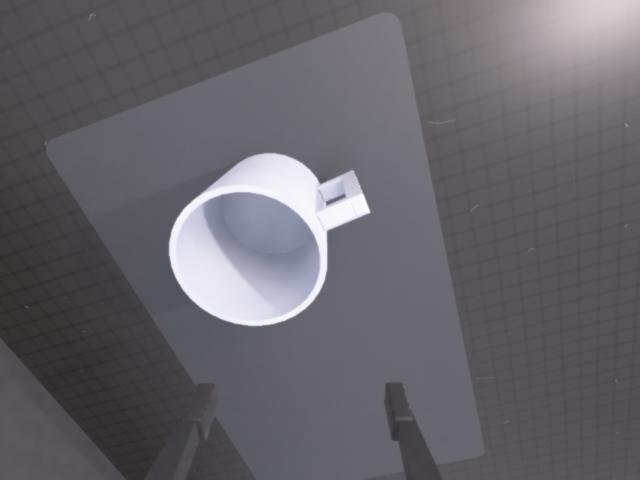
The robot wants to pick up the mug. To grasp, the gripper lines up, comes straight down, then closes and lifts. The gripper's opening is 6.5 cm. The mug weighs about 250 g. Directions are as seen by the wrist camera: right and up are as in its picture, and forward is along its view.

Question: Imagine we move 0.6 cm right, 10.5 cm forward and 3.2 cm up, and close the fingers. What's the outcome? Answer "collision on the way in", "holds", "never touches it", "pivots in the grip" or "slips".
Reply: collision on the way in
